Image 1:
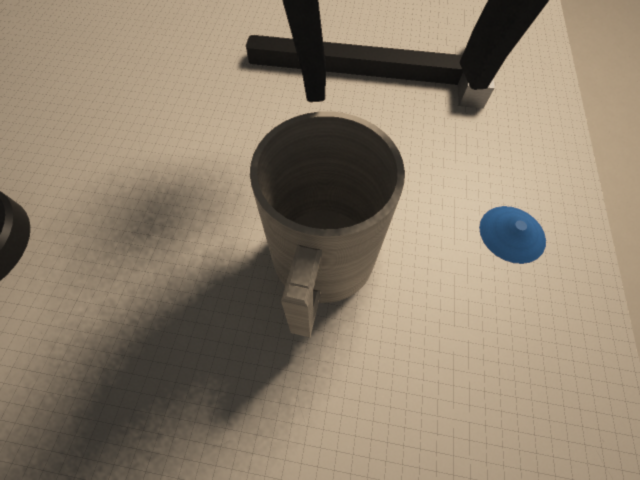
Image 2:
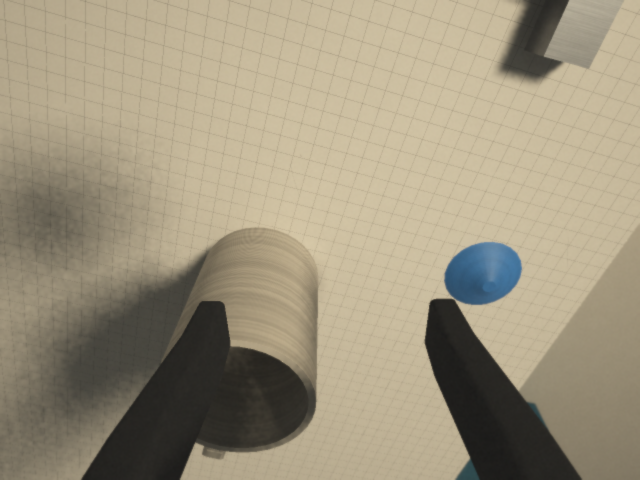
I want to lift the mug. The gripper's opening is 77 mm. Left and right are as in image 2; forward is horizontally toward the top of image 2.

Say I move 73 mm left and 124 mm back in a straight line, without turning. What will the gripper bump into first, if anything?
Nothing
